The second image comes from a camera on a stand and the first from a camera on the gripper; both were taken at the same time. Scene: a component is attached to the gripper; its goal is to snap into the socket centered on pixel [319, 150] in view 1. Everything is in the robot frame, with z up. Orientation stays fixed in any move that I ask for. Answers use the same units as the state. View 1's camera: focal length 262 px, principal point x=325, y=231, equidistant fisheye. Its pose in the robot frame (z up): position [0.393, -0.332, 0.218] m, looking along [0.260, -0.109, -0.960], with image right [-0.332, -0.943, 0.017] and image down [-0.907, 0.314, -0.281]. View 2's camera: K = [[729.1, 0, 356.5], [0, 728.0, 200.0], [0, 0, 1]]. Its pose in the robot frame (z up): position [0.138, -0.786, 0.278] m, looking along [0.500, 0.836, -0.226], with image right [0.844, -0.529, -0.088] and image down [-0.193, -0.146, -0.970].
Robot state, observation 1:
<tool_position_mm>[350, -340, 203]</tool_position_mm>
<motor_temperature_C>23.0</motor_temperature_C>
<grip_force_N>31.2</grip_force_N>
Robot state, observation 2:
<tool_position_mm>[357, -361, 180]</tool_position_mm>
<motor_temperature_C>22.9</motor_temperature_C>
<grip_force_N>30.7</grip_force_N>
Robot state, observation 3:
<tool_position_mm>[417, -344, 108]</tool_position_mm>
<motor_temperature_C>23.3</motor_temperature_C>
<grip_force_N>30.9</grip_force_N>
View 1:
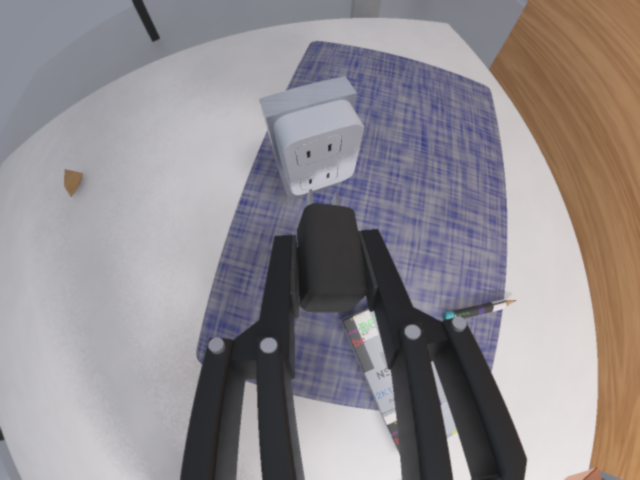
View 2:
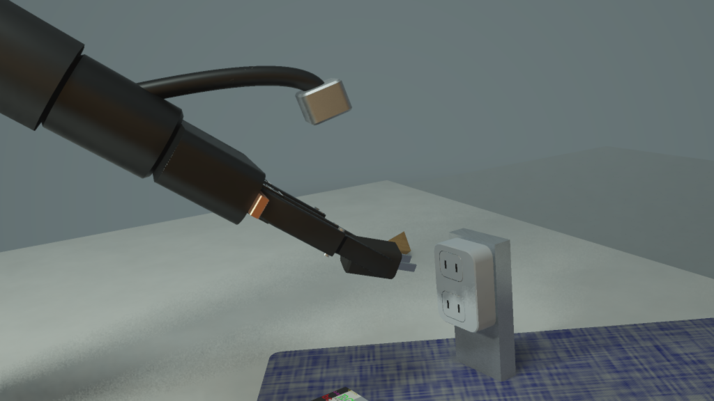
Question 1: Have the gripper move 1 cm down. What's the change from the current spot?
[0, 0, -10]

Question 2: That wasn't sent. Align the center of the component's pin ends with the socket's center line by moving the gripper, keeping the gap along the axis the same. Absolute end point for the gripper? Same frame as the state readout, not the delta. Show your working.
Now at [417, -344, 108]
Move by [0, -9, -8]
x: 417 + 0 = 417
y: -344 - 9 = -353
z: 108 - 8 = 100
So: [417, -353, 100]
